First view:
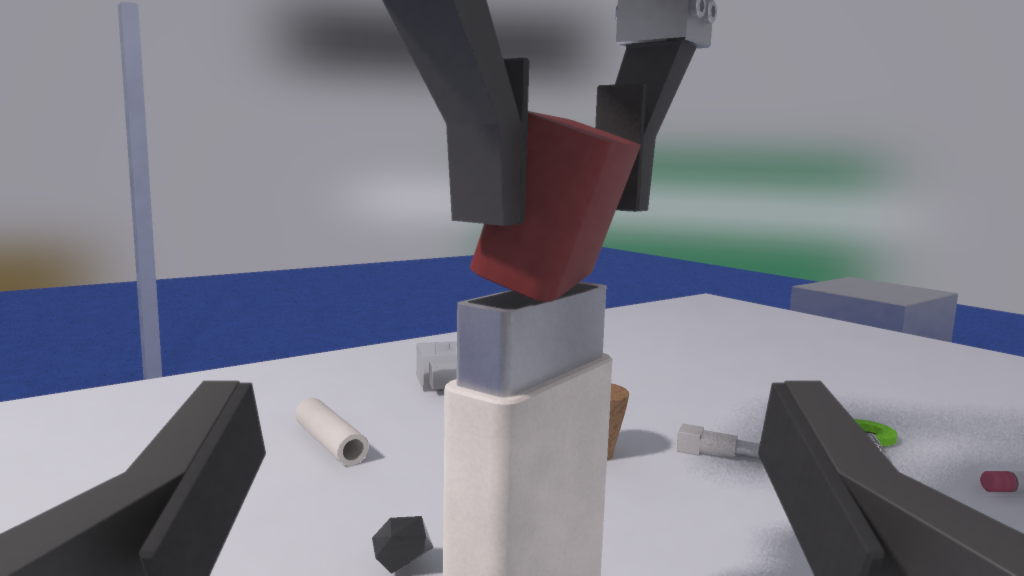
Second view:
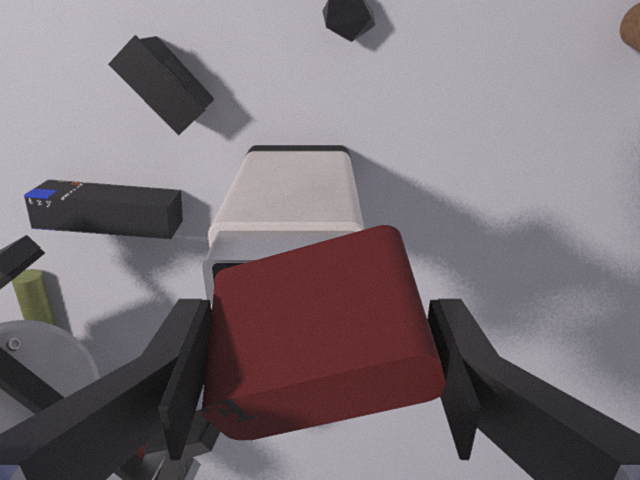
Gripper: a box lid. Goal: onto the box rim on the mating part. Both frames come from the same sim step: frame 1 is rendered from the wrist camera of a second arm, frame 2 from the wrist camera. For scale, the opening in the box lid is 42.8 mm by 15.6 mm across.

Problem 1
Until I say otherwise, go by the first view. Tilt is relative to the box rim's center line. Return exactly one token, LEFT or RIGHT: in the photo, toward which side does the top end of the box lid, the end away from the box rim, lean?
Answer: RIGHT
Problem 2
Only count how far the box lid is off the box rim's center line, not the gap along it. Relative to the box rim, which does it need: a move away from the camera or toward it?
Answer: toward
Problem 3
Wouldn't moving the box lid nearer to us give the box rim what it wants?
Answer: Yes
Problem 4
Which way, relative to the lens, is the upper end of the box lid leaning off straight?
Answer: Toward the lens
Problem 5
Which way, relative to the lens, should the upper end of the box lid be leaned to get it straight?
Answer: Away from the lens
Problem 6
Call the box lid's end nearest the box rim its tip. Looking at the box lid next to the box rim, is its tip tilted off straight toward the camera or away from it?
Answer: Its tip is tilted off away from the camera.
